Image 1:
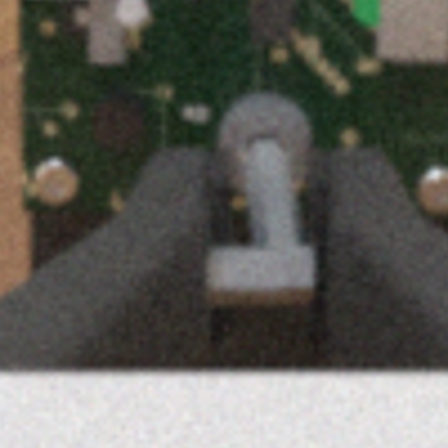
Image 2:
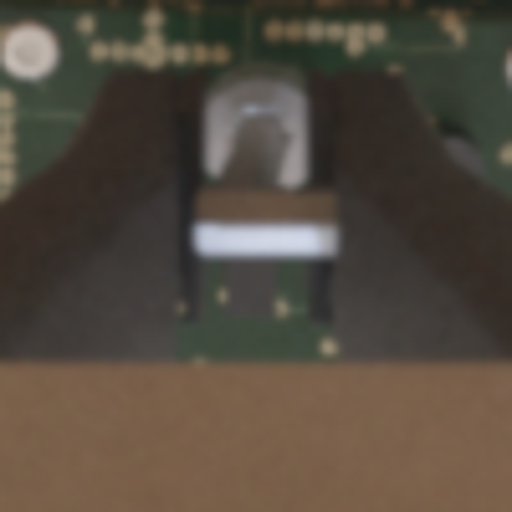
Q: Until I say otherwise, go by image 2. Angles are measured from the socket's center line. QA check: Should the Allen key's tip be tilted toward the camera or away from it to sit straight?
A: The tip should be tilted 6° toward the camera.

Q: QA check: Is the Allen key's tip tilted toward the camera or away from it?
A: The tip is tilted 6° away from the camera.

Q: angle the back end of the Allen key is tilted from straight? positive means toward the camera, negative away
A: +6°

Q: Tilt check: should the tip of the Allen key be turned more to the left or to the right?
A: left
